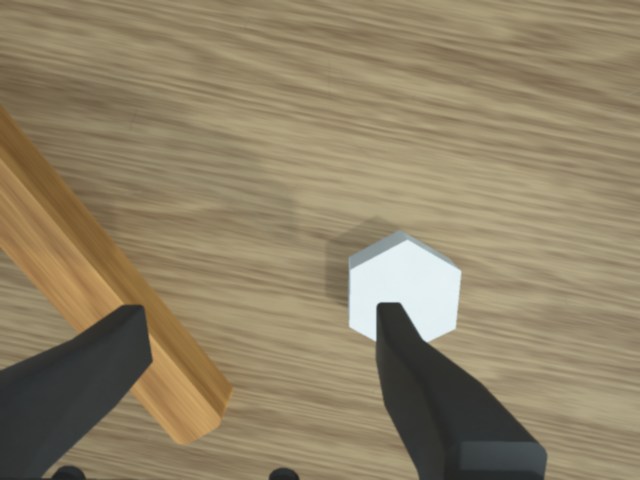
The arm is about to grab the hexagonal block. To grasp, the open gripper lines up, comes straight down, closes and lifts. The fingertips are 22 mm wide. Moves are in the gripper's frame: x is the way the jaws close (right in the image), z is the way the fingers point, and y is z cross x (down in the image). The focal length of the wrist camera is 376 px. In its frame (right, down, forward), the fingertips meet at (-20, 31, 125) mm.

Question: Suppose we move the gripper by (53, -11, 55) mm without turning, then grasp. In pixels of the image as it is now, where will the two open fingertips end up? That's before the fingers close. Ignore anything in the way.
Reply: (313, 253) and (479, 251)

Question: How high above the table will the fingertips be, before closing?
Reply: 10 mm

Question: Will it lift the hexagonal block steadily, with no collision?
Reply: Yes.

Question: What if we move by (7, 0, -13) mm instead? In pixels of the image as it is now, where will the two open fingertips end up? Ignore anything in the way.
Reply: (150, 357) and (405, 356)

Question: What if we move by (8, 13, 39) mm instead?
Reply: (211, 318) and (384, 317)

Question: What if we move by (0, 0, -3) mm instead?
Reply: (145, 339) and (376, 337)

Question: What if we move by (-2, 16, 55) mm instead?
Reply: (203, 308) and (358, 306)

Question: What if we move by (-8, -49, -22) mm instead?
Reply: (46, 201) and (353, 195)

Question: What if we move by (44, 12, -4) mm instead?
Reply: (278, 373) and (513, 373)

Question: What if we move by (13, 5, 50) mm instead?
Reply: (229, 291) and (393, 289)
